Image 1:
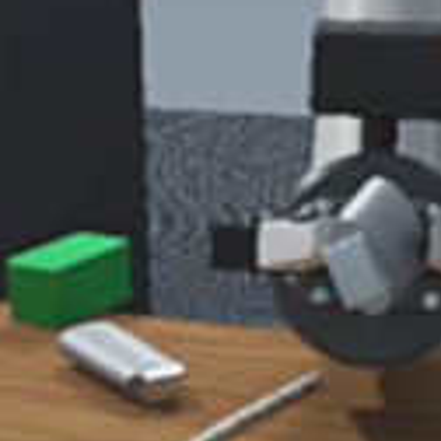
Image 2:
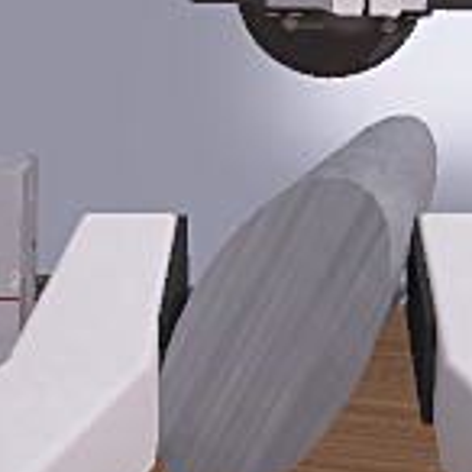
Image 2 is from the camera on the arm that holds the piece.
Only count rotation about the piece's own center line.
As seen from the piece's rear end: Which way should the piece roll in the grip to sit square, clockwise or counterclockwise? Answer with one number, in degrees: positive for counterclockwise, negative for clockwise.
28
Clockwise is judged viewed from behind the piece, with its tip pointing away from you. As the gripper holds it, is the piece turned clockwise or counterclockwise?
clockwise
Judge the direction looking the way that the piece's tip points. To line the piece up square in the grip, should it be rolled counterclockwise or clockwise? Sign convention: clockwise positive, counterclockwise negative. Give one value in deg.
-28
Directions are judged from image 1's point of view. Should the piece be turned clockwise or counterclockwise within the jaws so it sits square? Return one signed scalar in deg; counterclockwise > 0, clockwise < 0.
-28
